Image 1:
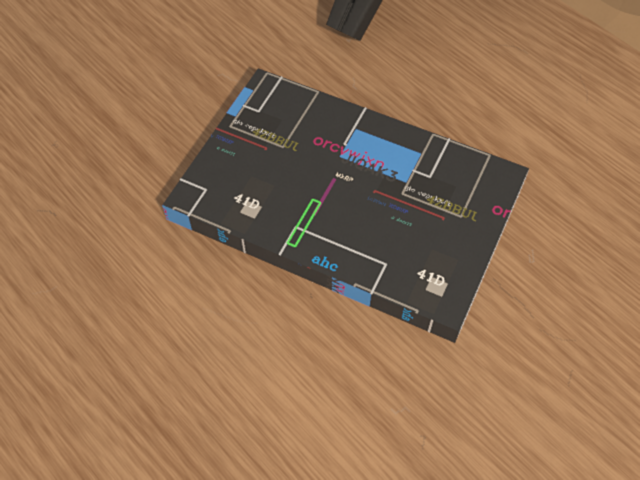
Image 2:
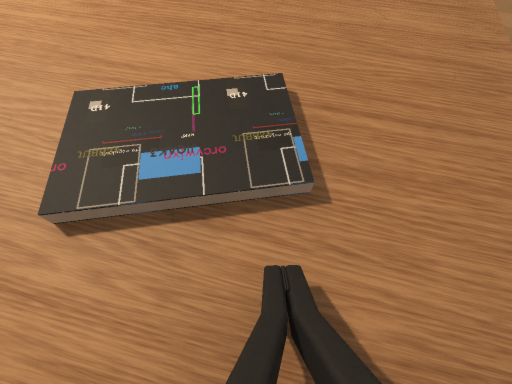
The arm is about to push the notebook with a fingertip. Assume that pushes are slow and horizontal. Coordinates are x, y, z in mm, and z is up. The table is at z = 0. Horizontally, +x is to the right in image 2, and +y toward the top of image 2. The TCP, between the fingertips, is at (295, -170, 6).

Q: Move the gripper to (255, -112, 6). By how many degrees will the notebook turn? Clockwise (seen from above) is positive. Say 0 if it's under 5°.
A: 0

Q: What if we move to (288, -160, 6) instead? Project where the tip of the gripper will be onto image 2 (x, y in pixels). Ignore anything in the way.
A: (266, 255)

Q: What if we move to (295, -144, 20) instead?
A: (282, 209)
